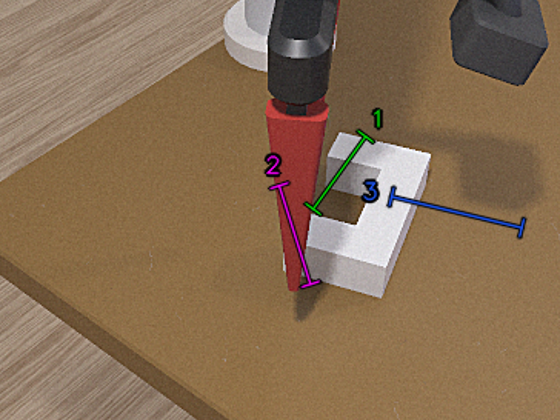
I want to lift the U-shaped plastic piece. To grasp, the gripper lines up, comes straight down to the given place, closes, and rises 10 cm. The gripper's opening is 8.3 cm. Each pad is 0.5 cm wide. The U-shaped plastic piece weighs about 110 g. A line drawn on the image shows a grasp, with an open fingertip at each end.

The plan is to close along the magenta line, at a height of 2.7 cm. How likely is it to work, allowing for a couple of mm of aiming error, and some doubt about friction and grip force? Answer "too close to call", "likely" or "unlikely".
unlikely
